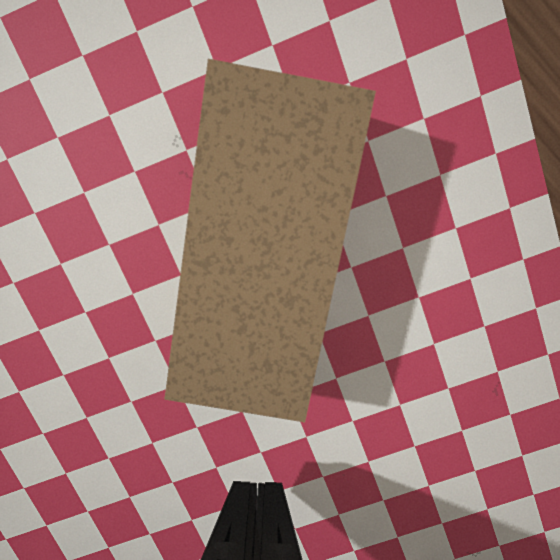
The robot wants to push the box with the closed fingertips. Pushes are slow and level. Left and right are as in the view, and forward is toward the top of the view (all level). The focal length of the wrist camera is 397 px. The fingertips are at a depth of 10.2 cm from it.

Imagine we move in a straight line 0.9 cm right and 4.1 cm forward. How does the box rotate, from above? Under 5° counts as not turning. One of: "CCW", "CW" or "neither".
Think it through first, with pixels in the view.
The push goes from (257, 496) to (294, 345).
In the view, it goes mostly up.
The center of mass is at (263, 251).
The push's line passes right of the center of mass.
Pushing up, right of the center of mass, turns it counterclockwise.
Answer: CCW

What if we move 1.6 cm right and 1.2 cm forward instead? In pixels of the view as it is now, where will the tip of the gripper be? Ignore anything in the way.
(319, 453)
